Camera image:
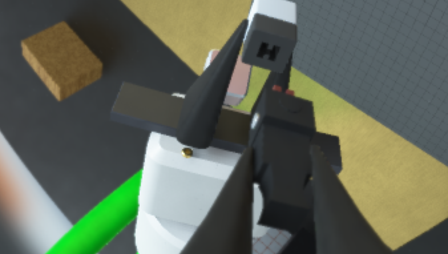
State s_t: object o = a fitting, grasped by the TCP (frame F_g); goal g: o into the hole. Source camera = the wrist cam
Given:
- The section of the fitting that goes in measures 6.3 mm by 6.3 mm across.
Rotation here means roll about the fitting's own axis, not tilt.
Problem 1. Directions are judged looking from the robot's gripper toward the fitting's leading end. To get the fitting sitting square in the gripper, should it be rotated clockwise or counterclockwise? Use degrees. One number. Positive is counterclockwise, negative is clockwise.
23
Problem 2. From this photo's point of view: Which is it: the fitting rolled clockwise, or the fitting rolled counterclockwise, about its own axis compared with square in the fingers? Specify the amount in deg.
Clockwise, 23°
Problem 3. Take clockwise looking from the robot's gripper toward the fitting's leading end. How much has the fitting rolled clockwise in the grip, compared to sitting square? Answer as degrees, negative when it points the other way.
23
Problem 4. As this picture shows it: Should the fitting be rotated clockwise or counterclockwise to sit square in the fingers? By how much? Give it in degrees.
Counterclockwise, 23°
